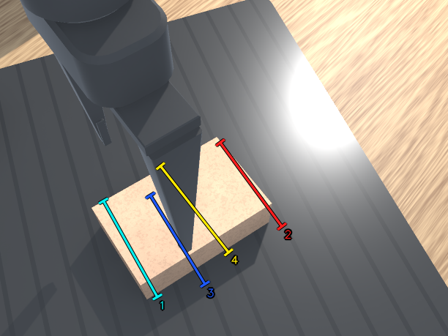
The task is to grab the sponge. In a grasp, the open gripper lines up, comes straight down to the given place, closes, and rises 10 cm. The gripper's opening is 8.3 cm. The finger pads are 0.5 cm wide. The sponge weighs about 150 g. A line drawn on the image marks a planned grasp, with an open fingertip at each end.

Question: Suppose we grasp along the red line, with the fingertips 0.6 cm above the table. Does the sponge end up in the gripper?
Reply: No.
